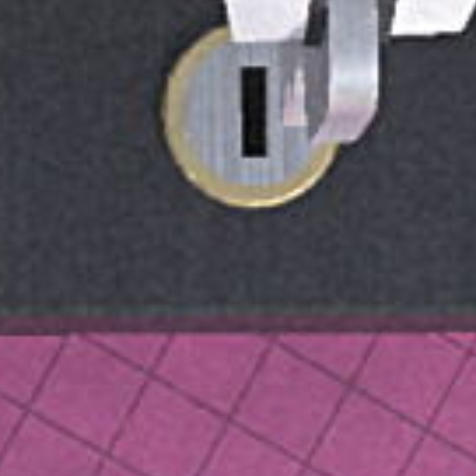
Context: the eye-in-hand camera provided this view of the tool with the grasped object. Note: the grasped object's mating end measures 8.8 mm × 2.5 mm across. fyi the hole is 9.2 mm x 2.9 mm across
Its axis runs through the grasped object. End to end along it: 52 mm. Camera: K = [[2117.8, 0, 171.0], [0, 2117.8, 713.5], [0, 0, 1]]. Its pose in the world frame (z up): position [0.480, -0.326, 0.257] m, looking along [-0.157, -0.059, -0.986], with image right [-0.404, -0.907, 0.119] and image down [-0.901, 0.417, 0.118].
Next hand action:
Swing the grasped object's back end 5.5 deg right, pivoting on its tip. Turn it 2.3 deg clockwise, as seen from its back end. Shift the grasped object 1.1 mm left. Then slide it straight in.

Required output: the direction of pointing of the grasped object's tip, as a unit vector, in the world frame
[-0.04, -0.09, -1.00]

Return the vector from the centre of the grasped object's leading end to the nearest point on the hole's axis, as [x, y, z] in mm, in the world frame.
[0.3, 1.1, 0.0]

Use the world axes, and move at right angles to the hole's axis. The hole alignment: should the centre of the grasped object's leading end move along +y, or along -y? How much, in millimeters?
+y, 1.1 mm

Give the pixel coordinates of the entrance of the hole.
(254, 112)

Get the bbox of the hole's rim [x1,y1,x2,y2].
[240, 66, 268, 158]

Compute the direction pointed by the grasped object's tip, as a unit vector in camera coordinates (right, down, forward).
[-0.02, -0.12, 0.99]

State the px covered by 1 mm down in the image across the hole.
10.0

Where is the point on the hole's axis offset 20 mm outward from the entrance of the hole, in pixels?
(287, 77)

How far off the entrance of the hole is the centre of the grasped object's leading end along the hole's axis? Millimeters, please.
Hard to tell when looking along the axis: roughly 11 to 35 mm. A look from the side would help.

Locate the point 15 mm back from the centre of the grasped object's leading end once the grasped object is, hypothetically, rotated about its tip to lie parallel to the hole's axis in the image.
(321, 54)

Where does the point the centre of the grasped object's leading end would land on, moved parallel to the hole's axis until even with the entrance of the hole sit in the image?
(264, 110)

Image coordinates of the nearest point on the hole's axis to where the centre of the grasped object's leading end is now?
(280, 85)
